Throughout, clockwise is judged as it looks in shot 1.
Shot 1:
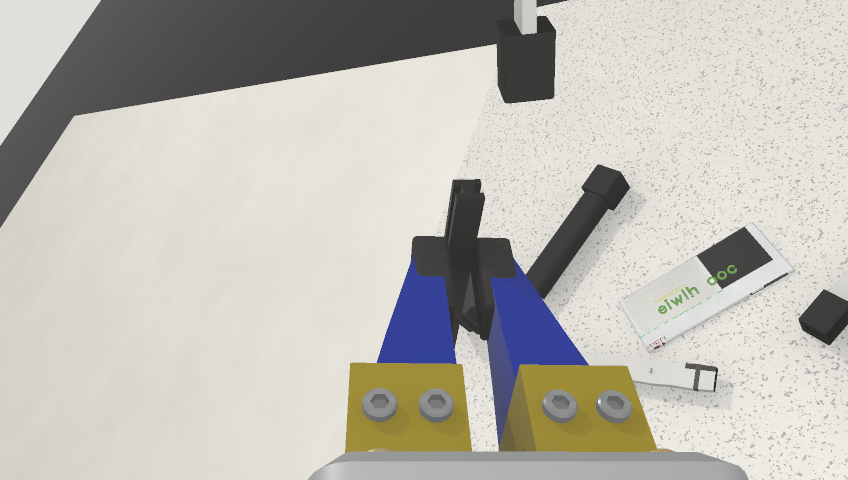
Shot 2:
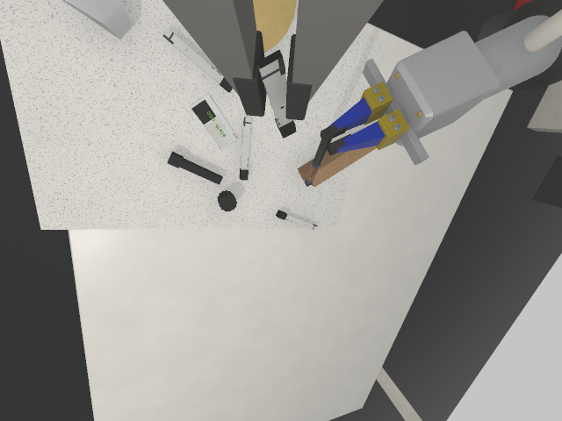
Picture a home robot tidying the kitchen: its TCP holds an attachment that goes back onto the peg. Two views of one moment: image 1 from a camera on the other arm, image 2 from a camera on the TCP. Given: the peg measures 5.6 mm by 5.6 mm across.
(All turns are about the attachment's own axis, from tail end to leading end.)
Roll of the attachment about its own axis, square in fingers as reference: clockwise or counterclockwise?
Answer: Counterclockwise
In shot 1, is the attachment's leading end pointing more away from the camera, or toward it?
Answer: Away
